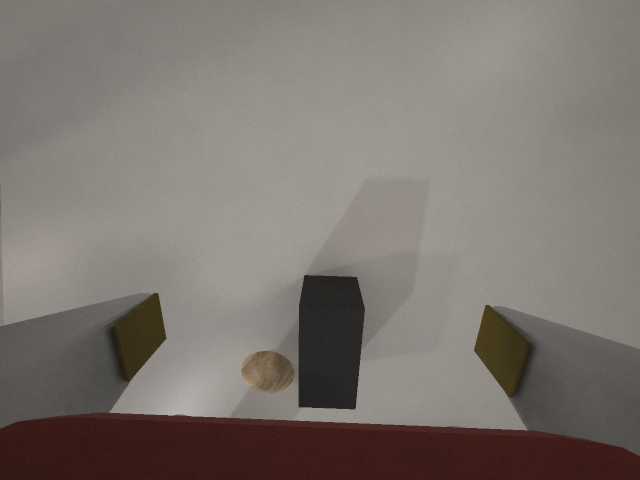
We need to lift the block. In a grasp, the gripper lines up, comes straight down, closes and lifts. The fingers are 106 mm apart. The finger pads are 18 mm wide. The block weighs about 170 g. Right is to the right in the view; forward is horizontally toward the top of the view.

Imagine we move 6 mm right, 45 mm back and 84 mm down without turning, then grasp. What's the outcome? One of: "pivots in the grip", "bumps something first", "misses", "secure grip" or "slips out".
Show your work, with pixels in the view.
Open fingertips: (255, 301) and (408, 307)
Their height above the table: 42 mm
Way in: clear.
The fingers overlap it by 6 mm from their tips.
Width at the pads: 43 mm
Once gripped, the pads press on it head-on.
Weight: about 170 g
Center of mass: (328, 339), 41 mm horizontally from the middle of where it's gripped
The pads can hold that.
Answer: secure grip

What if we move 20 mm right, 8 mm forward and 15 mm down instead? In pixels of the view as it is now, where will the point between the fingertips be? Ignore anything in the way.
(374, 280)

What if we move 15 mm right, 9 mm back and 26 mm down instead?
(356, 303)

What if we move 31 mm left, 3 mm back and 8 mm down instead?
(237, 315)

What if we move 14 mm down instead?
(320, 299)

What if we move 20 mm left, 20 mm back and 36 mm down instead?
(279, 311)

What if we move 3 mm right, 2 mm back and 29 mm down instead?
(328, 286)

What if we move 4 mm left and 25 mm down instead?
(312, 285)

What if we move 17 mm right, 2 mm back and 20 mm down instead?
(363, 296)
